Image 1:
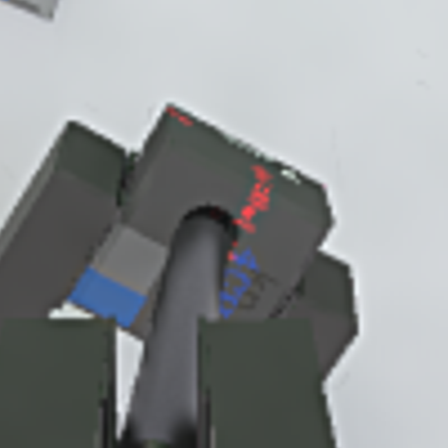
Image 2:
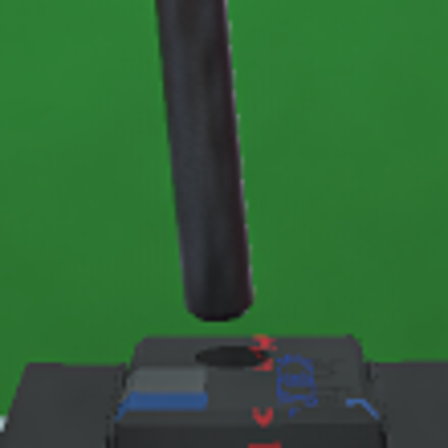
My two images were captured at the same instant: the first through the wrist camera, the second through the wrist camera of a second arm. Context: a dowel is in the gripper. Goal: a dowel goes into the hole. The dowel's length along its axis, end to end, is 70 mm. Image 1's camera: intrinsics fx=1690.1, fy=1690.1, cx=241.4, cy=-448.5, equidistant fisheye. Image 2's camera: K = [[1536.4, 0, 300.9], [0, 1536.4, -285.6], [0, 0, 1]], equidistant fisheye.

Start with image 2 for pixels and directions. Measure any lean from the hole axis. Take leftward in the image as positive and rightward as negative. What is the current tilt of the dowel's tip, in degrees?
-4°

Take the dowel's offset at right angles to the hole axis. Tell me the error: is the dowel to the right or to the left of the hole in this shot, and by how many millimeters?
To the left, 1.3 millimeters

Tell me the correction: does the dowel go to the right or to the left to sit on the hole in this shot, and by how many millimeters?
To the right, 1.3 millimeters

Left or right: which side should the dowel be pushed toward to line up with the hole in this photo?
right

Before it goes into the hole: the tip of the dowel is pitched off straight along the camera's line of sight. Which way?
Away from the lens

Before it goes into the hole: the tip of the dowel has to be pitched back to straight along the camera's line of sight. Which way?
Toward the lens
